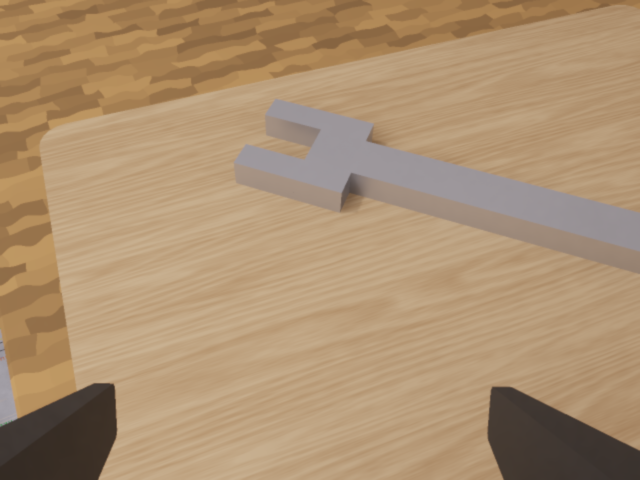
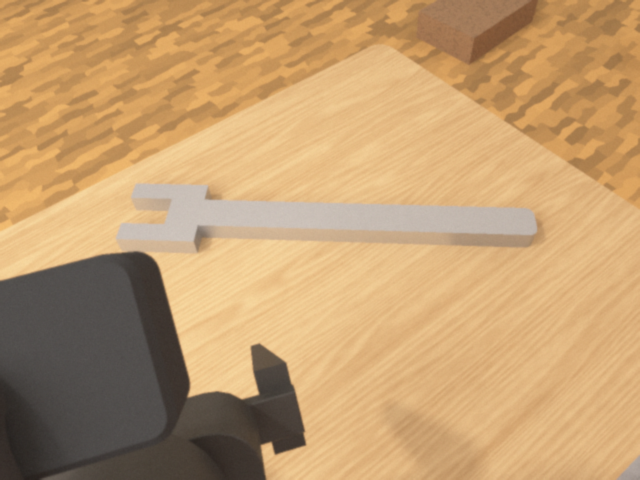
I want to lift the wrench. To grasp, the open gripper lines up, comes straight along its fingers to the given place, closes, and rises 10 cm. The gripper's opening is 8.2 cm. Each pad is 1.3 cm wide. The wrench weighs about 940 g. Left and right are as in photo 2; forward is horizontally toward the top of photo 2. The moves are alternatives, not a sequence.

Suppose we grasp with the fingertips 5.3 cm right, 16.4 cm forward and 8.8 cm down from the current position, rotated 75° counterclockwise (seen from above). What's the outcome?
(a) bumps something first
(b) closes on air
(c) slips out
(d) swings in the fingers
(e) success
e

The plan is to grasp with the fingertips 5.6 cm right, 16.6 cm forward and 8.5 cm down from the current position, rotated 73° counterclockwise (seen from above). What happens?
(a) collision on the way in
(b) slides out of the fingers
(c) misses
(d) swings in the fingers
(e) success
e
